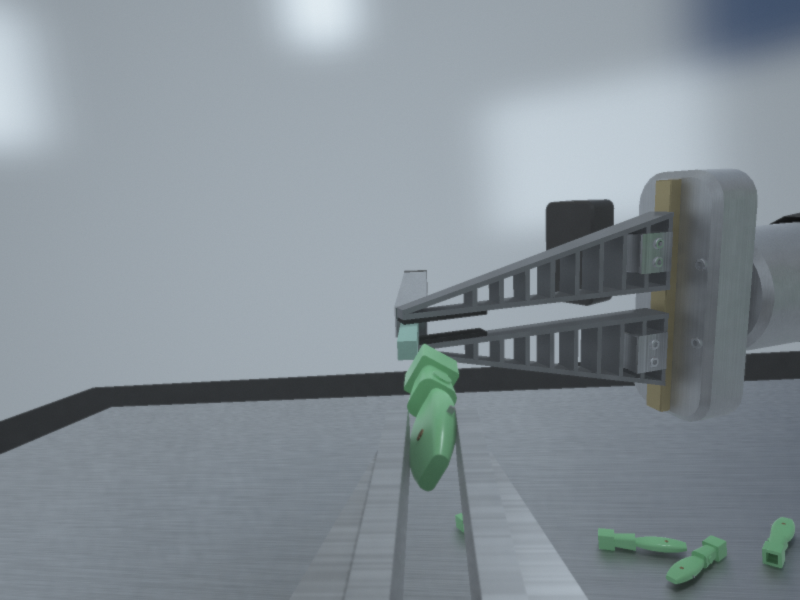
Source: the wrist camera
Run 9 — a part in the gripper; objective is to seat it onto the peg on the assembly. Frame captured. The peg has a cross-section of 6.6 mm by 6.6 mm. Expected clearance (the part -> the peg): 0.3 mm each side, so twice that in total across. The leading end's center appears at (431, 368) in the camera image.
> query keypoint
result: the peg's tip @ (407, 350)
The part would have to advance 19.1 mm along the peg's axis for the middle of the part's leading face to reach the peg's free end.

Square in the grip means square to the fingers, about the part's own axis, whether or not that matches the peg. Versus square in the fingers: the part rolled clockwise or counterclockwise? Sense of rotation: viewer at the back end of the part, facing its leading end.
clockwise

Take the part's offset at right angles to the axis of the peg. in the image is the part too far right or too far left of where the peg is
too far right

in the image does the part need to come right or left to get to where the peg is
left

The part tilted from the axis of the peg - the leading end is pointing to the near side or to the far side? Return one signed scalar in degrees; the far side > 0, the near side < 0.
0

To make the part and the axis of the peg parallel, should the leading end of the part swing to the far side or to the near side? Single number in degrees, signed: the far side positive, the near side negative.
0

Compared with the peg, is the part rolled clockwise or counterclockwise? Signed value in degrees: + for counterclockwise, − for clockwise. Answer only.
-31

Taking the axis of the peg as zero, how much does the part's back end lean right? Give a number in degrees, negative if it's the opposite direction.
0

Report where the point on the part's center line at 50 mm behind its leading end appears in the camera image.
(432, 443)

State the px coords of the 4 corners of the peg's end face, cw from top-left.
(396, 341), (416, 340), (417, 359), (397, 360)

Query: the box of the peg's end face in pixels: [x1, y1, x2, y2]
[396, 340, 417, 360]

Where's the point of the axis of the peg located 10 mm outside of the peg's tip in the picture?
(406, 359)

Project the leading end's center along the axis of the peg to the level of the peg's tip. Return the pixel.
(430, 350)

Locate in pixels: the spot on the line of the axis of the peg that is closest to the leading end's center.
(404, 368)

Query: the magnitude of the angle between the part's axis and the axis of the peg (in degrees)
0°
